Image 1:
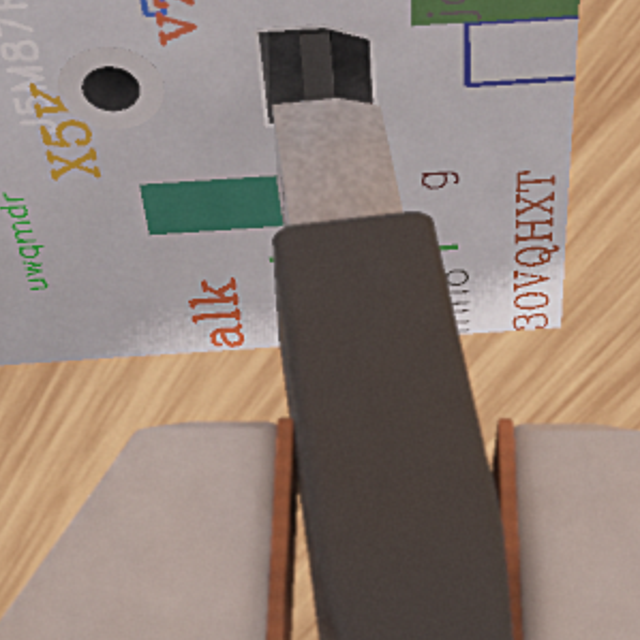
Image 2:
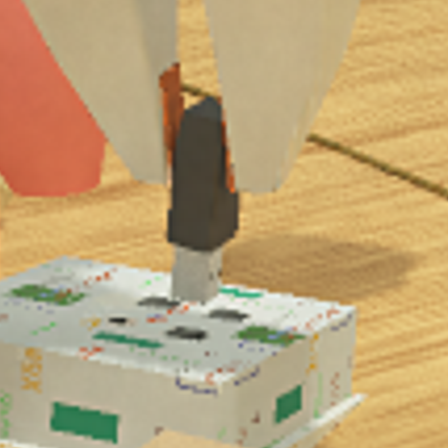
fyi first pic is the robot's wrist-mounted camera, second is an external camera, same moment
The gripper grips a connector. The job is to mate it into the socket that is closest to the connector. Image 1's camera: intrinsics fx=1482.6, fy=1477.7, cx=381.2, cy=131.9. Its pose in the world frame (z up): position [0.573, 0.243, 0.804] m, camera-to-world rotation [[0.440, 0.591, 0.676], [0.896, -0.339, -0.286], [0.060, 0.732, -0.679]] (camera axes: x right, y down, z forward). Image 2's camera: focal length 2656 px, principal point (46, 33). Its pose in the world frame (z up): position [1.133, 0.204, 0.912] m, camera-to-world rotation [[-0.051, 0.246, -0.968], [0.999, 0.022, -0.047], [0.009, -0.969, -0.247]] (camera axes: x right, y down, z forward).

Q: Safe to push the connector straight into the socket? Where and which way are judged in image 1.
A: Not yet. Tilt the connector's back end 6 deg left and 9 deg toward the camera, pivoting on its tip. Roll it 2 deg counterclockwise, as seen from its back end. Move the connector 0.5 mm left and 0.7 mm away from the camera. Then guide it straight in.
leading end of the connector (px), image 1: (327, 135)
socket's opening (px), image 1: (317, 75)
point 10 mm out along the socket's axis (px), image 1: (320, 165)
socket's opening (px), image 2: (188, 334)
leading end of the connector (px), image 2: (195, 295)
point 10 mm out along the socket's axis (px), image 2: (192, 284)
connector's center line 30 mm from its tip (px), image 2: (210, 153)
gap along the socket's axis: 7.7 mm
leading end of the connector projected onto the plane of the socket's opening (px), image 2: (192, 334)
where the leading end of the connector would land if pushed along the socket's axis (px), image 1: (324, 67)
